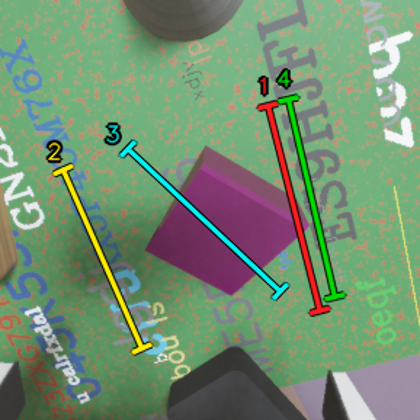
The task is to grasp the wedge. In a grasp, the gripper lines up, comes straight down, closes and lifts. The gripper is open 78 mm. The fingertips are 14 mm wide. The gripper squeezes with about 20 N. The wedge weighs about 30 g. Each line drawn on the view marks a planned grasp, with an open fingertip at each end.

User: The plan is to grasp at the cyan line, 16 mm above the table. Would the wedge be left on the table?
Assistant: No
